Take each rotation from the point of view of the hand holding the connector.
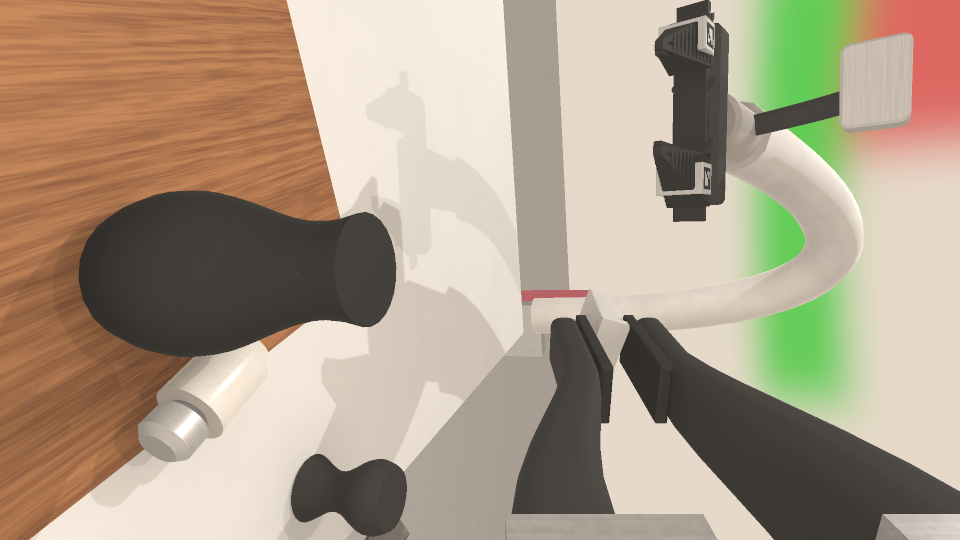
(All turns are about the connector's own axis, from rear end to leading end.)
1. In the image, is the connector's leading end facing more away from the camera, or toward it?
away

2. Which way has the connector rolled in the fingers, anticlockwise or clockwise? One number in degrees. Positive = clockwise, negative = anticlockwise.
15
